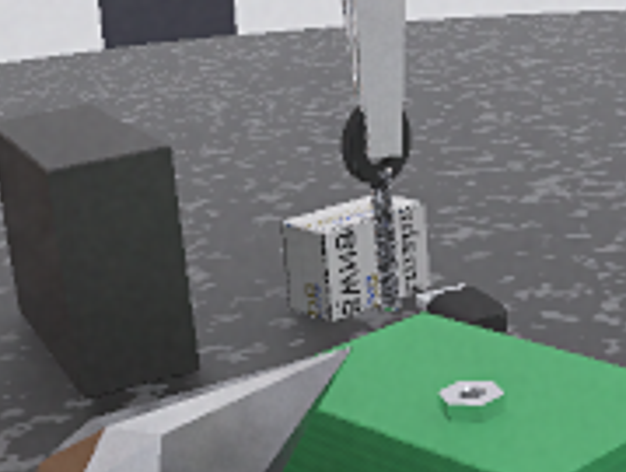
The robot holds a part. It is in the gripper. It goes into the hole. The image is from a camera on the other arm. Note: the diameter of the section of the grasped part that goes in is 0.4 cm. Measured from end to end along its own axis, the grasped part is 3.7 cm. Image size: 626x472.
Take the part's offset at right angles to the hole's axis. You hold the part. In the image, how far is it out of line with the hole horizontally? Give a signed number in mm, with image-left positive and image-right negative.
+13 mm

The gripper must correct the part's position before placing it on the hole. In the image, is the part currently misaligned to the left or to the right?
To the left

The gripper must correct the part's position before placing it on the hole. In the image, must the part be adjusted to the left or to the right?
To the right
